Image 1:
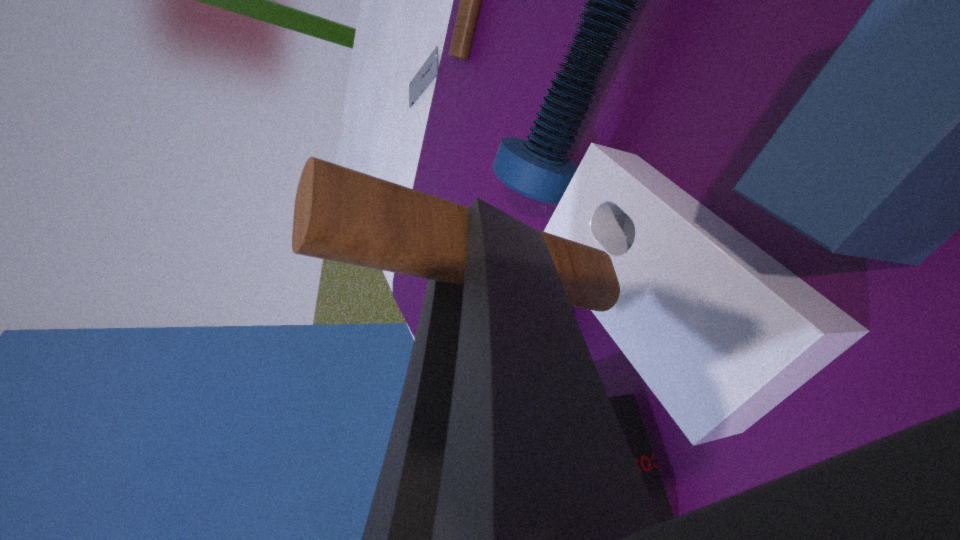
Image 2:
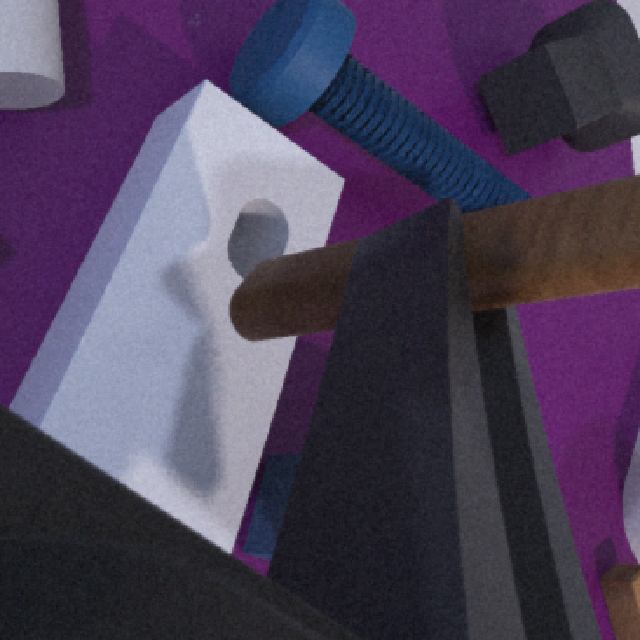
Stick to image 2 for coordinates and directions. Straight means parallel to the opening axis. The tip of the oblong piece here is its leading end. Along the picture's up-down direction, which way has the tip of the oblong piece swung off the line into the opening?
Upward

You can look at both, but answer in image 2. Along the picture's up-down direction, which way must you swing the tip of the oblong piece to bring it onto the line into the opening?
Downward

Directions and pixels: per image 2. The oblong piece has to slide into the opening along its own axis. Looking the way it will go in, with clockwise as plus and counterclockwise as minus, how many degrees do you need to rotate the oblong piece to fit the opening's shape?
-22°

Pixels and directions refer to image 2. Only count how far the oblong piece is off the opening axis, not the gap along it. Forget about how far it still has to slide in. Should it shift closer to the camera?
No

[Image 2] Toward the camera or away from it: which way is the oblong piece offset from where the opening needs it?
Toward

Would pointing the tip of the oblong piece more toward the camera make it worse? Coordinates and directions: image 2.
Yes

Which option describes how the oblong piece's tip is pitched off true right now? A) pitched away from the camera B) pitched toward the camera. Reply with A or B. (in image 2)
B

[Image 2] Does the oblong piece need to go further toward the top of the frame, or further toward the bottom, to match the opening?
Further toward the top

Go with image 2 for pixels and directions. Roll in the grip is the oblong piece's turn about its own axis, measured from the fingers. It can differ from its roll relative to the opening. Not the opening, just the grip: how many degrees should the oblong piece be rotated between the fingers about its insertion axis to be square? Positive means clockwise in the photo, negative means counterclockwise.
-13°
